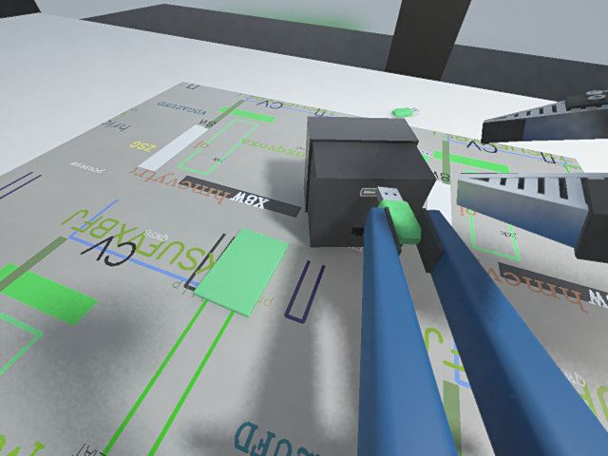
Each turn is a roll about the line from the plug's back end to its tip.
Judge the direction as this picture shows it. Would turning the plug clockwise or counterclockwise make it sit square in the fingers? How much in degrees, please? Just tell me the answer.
Counterclockwise, 9 deg
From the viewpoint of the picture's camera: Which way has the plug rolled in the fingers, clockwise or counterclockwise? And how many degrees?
Clockwise, 9 deg
